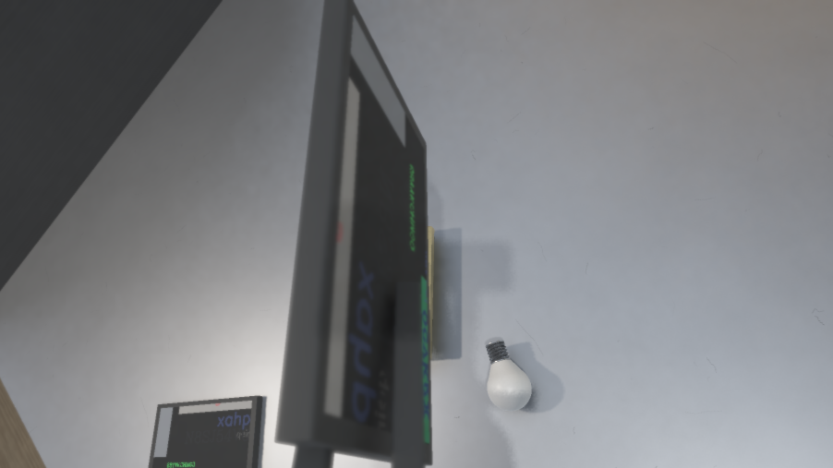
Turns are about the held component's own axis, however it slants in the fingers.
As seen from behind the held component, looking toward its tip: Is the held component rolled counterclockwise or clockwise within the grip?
counterclockwise
